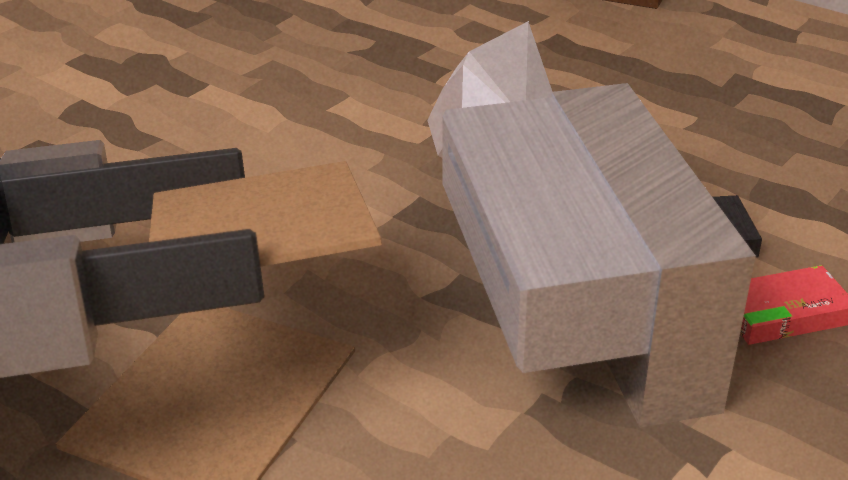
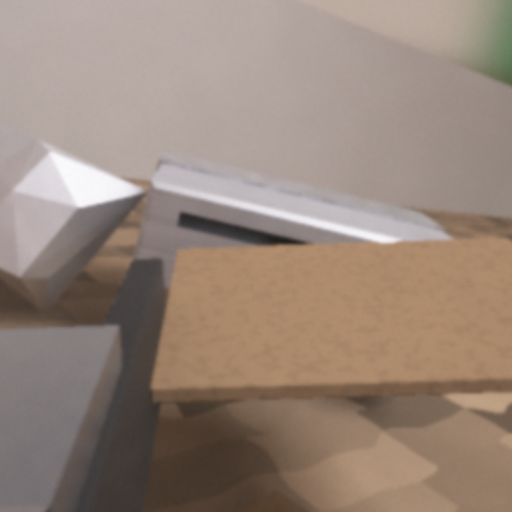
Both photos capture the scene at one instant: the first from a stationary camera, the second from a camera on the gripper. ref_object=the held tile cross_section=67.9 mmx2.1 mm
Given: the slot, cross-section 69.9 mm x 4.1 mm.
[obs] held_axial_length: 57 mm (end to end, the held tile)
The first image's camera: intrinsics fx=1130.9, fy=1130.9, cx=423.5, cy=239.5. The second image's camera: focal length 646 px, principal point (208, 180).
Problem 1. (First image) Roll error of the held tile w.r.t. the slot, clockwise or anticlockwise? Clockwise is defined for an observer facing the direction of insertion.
Anticlockwise
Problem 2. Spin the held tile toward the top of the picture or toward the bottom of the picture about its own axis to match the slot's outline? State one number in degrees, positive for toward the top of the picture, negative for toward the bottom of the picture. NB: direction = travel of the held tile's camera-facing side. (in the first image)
-16
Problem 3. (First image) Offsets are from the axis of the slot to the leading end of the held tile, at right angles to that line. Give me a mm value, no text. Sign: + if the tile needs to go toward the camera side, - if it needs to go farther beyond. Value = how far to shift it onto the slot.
-4.8
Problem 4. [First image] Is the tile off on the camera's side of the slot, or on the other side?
the camera's side
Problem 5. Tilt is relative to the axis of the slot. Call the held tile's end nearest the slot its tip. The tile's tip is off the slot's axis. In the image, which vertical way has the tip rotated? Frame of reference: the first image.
Up
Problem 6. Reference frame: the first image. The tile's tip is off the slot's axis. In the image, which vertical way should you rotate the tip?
Down
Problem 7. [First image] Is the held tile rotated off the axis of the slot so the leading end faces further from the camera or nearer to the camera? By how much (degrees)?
Nearer, 1 deg
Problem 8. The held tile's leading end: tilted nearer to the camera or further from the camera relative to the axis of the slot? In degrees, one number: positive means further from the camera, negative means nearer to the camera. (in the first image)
-1
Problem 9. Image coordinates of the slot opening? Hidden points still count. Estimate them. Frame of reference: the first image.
(475, 211)
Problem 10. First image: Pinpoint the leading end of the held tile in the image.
(362, 198)
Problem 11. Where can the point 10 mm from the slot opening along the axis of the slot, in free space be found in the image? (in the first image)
(441, 216)
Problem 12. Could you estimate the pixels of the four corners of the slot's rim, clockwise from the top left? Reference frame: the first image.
(448, 141), (509, 282), (508, 294), (448, 153)
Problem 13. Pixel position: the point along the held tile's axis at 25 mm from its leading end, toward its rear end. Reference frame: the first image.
(270, 214)
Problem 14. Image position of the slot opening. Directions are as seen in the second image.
(309, 250)
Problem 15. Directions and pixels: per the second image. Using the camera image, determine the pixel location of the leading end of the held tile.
(340, 247)
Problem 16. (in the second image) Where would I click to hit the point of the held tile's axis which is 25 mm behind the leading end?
(368, 291)
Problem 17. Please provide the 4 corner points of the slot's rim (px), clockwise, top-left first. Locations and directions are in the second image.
(180, 211), (441, 274), (437, 288), (176, 226)
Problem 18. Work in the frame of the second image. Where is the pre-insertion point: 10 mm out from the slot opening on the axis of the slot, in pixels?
(315, 260)
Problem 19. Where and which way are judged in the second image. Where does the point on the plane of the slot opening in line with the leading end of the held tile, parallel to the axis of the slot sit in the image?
(316, 216)
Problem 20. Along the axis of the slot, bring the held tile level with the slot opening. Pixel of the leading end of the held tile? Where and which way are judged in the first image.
(475, 183)
